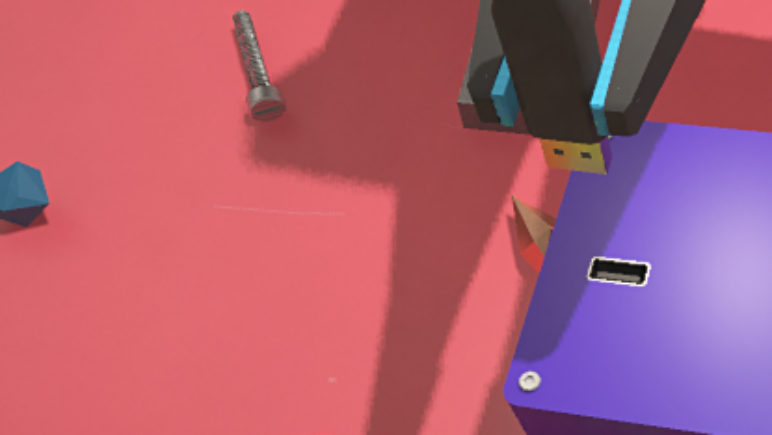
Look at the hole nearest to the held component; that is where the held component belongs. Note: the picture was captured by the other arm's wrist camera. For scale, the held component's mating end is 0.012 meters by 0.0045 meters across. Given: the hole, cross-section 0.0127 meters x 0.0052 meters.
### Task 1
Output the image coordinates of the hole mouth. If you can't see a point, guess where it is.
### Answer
(618, 271)

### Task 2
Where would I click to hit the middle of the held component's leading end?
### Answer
(579, 162)

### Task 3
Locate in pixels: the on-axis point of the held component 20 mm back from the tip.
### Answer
(562, 95)

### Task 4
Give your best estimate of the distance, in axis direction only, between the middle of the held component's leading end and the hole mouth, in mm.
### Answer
41.4

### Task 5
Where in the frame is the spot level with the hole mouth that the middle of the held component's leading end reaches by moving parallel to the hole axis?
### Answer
(615, 273)

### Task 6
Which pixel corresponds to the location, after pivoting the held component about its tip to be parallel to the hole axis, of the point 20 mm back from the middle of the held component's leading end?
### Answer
(558, 94)

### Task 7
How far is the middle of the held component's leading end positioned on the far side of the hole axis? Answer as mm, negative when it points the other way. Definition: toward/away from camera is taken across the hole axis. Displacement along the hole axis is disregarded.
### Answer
-0.3

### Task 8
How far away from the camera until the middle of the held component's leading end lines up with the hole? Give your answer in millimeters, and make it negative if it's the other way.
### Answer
0.3

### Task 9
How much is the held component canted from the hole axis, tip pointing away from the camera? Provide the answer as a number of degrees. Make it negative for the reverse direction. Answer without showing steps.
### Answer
1

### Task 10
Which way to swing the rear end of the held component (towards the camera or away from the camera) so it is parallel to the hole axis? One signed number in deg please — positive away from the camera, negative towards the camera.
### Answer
1

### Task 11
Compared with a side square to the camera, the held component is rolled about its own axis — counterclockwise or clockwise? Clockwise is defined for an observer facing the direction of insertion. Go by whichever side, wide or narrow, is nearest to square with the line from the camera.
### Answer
clockwise

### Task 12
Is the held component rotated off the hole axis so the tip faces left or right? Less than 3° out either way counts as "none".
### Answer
none

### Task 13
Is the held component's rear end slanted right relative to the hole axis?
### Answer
yes
